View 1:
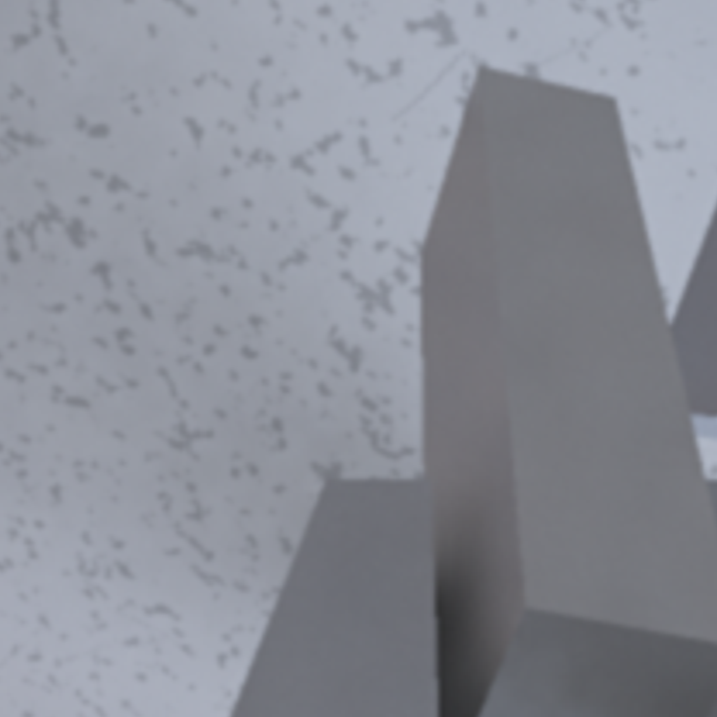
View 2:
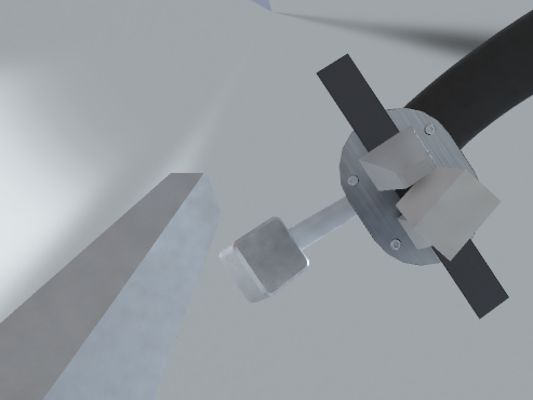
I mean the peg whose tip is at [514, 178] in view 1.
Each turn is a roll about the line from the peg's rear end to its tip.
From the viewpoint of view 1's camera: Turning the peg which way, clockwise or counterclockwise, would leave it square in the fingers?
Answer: counterclockwise
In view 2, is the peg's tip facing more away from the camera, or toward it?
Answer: toward
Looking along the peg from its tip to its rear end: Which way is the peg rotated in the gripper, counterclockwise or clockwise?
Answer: counterclockwise
